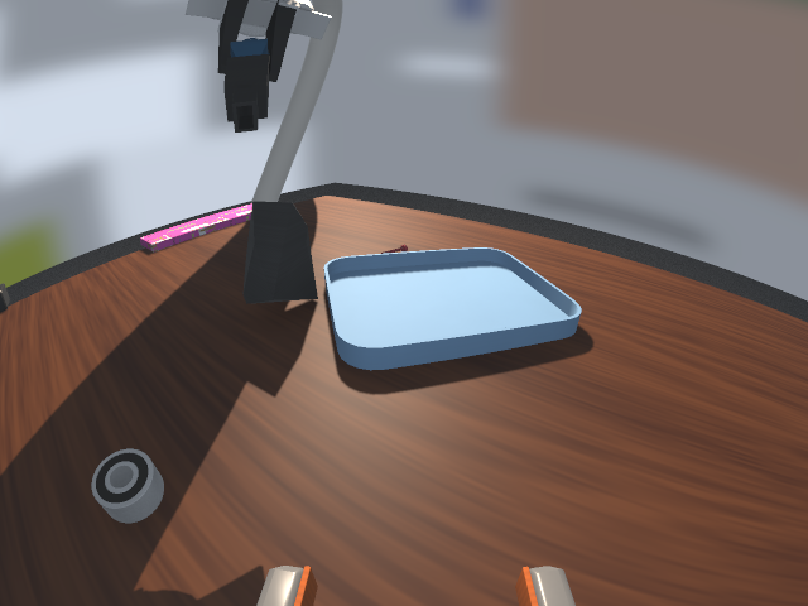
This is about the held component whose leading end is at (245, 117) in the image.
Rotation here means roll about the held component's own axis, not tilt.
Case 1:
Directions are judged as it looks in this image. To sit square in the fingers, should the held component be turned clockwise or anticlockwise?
Clockwise
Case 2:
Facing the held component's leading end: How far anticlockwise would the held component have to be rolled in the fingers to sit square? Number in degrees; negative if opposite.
-16
